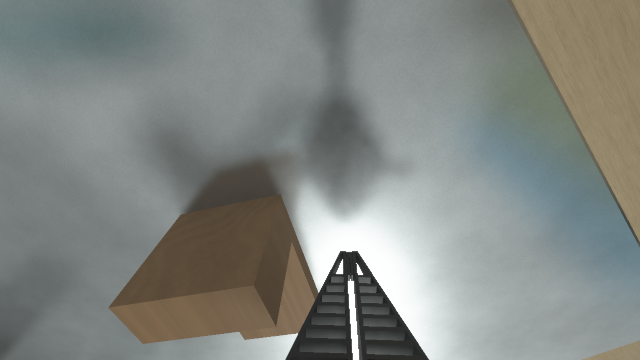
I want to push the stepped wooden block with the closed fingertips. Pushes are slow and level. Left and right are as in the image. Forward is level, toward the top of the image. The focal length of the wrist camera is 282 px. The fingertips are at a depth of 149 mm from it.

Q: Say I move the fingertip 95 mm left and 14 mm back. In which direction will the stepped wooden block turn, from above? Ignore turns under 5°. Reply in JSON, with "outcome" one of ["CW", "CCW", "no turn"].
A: {"outcome": "no turn"}

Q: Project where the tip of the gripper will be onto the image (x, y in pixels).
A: (178, 268)
